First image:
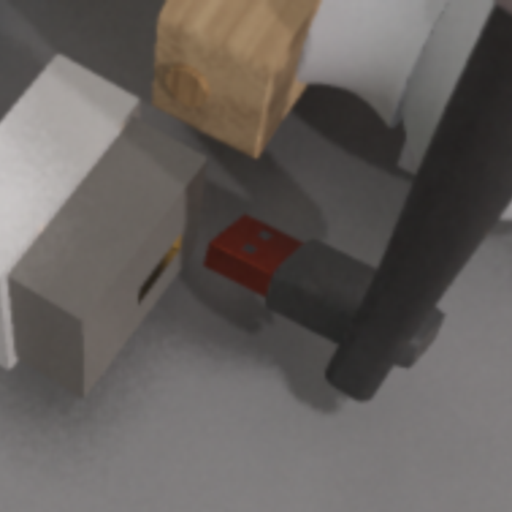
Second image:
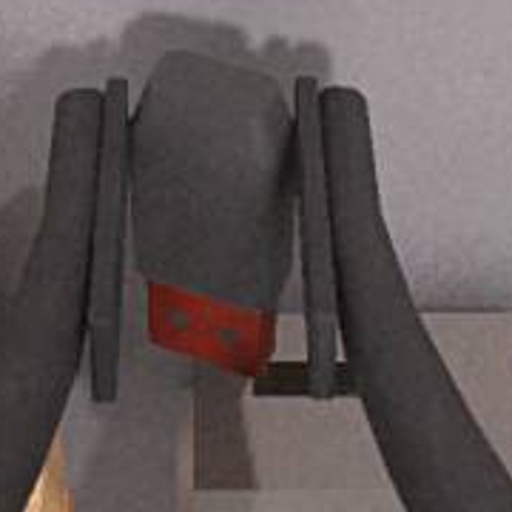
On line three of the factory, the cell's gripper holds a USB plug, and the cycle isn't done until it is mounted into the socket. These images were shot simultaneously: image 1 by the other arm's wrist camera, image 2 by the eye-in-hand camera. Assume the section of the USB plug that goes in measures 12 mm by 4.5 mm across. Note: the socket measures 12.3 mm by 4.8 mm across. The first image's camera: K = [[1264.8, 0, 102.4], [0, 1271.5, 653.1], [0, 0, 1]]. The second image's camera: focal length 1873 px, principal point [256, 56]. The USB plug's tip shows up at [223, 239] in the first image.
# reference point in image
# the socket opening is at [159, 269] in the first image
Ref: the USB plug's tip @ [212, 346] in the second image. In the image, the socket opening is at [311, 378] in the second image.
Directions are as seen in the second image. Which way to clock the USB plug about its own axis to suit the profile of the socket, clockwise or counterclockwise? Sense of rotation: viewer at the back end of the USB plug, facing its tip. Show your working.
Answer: Across its tip, its midline runs from [157, 327] to [268, 365]
Matched to the socket, that would run from [151, 346] to [272, 345]
So it's rolled about 23° clockwise
Answer: Counterclockwise
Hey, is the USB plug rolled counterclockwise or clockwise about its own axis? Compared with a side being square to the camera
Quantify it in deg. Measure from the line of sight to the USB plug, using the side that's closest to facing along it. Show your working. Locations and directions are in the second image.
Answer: Across its tip, its midline runs from [157, 327] to [268, 365]
Square to the camera, that would run from [151, 346] to [272, 346]
So it's rolled about 23° clockwise
Answer: 23 degrees clockwise
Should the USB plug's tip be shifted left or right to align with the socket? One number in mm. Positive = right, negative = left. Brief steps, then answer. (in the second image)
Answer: Tip at [212, 346], socket at [311, 378]
Gap along the axis ≈ 5.7 mm
Pushed straight in, it lands at [212, 384]
Its miss has a component of 99.1 px left
Scale that way ≈ 9.85 px/mm
Offset = 99.1 / 9.85 = 10.1 mm
Answer: 10.1
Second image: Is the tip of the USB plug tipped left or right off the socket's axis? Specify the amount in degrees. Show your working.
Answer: Tip at [212, 346]
30 mm back along its center line: [213, 138]
If it were straight, that would be at [211, 115]
The difference has a component of 2.7 px right
At about 11.24 px/mm, that's 2.7 / 11.24 = 0.2 mm
Its back end leans asin(0.2 / 30) = 0° that way
Answer: 0 degrees
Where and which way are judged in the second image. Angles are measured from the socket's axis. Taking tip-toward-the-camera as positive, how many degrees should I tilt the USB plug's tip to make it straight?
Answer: 6 degrees
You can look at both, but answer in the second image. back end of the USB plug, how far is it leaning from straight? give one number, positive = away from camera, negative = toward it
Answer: -6°
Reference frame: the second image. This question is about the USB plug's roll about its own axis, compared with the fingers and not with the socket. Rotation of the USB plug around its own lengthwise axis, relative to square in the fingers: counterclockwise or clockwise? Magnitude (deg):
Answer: 23 degrees clockwise
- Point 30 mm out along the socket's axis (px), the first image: [320, 363]
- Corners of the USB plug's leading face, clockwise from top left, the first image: [208, 241], [244, 212], [237, 236], [202, 266]
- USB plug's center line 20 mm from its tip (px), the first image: [331, 293]
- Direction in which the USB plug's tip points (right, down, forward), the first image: [-0.83, -0.51, 0.25]
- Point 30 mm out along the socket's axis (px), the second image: [321, 157]
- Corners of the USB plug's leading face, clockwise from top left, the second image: [166, 311], [276, 348], [259, 382], [147, 344]
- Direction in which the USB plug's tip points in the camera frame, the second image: [-0.02, 0.72, 0.69]
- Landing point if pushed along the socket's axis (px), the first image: [193, 222]
